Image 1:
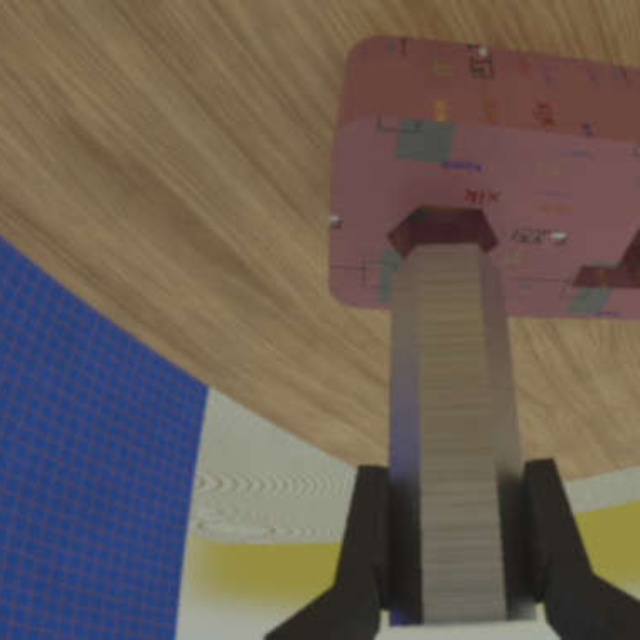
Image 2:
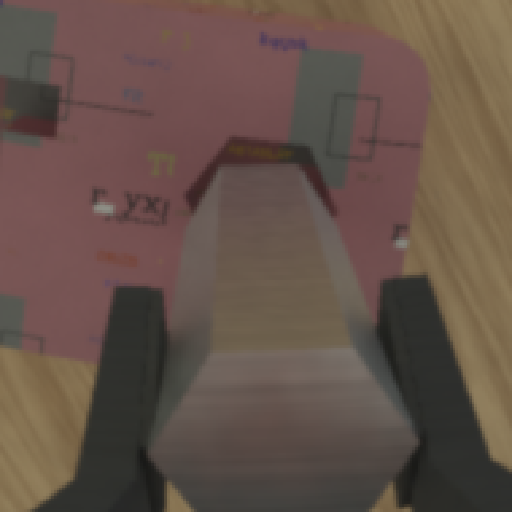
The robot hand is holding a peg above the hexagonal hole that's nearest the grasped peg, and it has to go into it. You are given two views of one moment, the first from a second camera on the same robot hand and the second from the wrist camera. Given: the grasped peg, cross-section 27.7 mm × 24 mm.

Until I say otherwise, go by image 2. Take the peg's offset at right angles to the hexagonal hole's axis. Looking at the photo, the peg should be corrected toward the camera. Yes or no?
Yes
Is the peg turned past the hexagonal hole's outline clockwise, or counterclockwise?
counterclockwise
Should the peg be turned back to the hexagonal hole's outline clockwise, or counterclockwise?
clockwise
